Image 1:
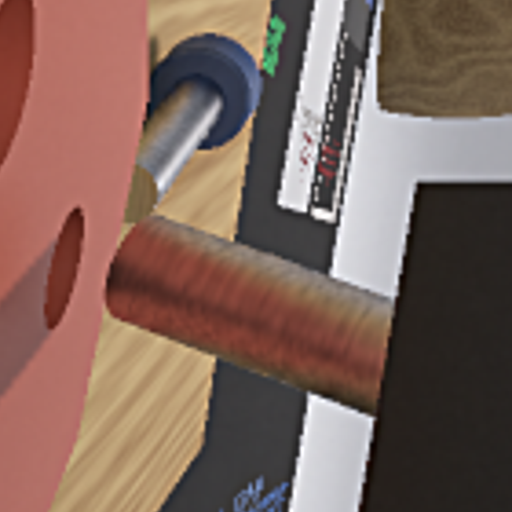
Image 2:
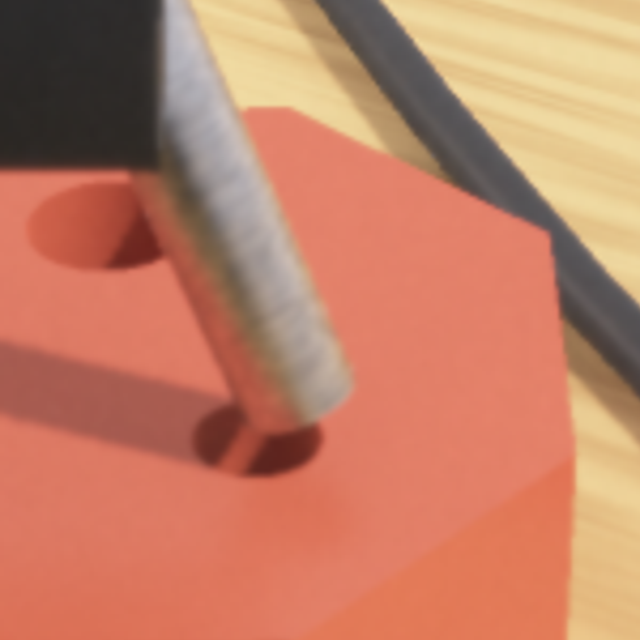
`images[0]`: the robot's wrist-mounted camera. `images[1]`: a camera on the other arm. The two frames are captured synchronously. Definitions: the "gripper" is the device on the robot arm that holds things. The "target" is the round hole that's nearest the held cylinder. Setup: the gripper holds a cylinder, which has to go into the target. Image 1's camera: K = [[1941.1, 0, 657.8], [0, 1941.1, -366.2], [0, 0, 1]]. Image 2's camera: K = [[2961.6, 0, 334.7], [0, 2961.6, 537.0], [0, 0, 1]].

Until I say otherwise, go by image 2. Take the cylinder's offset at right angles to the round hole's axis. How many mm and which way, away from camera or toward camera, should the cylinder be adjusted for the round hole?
1.5 mm away from the camera.
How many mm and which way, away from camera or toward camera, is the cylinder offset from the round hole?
1.5 mm toward the camera.
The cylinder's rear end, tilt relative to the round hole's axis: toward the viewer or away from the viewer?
away
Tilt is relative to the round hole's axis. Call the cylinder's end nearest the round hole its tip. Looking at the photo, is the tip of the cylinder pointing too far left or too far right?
It's pointing too far right.
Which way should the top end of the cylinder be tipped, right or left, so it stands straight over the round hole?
It should be tipped right.
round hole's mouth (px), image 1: (64, 267)
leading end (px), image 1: (138, 266)
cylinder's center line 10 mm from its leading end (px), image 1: (287, 322)
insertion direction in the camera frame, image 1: [-0.99, -0.14, -0.01]
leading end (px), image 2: (299, 397)
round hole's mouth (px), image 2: (257, 438)
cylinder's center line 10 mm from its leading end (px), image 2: (220, 223)
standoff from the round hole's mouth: 3.5 mm
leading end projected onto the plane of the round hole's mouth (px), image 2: (300, 455)
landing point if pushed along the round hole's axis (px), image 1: (77, 258)
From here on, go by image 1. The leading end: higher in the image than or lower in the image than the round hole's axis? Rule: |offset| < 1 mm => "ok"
ok
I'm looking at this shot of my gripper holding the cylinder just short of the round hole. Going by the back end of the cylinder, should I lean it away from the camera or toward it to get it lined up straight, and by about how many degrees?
Away from the camera, 20°
